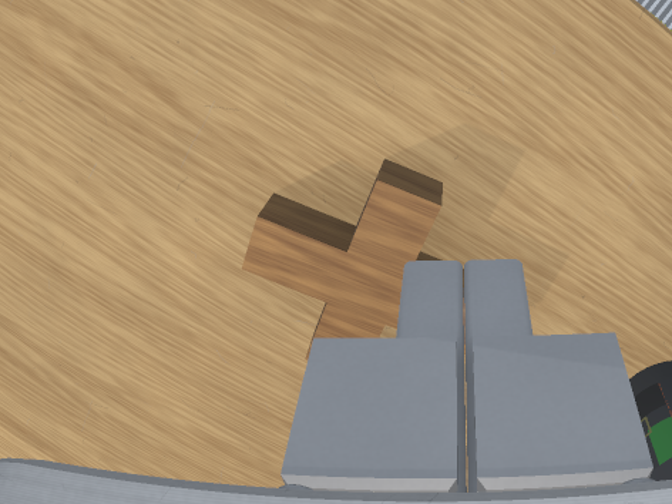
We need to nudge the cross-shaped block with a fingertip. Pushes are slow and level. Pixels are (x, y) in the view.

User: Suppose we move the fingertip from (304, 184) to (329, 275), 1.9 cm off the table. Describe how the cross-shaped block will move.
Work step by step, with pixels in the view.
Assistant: In the view, it goes mostly down.
The center of mass is at (370, 274). Projected to the push's height, it's at (368, 280).
The push's line passes left of the center of mass.
Pushing down, left of the center of mass, turns it counterclockwise.
Answer: It slides, and turns counterclockwise by about 30° (seen from above).
